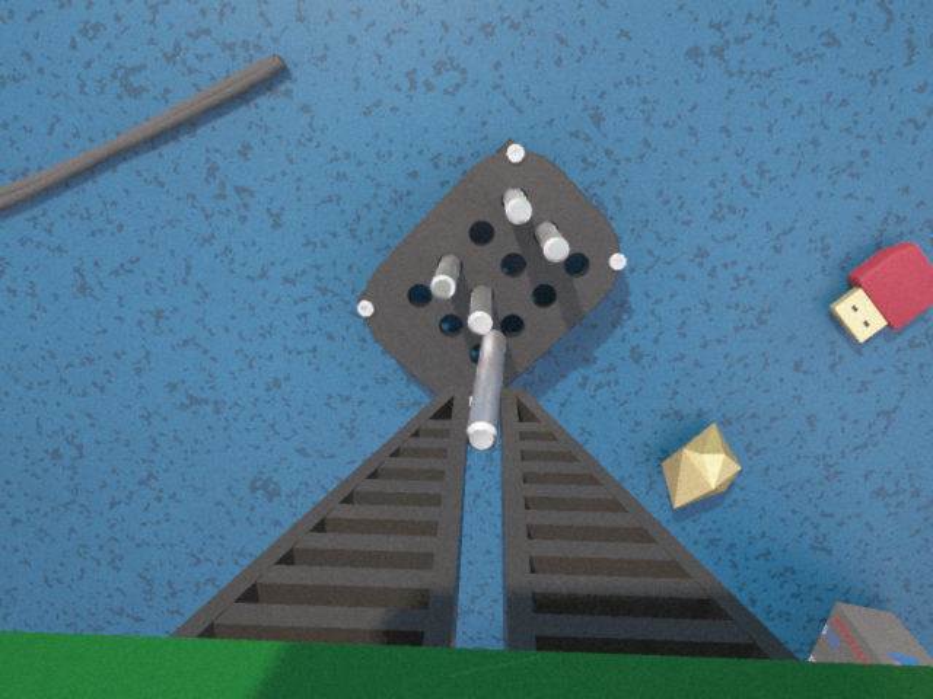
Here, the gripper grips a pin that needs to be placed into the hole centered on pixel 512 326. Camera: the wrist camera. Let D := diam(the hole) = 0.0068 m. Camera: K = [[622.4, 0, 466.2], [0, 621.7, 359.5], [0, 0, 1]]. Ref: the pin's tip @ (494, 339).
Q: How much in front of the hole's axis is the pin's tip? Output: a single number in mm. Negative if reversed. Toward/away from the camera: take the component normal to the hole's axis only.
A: 4

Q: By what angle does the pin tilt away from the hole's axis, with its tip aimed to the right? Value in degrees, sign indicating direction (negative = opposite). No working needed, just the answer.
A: 3

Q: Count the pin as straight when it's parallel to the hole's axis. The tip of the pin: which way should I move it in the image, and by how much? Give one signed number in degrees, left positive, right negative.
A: 3°

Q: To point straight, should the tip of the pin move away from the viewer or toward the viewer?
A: away

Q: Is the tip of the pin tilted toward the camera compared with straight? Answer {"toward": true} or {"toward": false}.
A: {"toward": true}

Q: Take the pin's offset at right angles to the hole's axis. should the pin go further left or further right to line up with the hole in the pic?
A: further right
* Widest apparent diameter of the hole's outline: 25 px
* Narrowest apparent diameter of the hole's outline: 24 px
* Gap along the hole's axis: 25 mm
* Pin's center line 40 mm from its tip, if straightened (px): (494, 407)
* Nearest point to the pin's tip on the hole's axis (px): (515, 354)
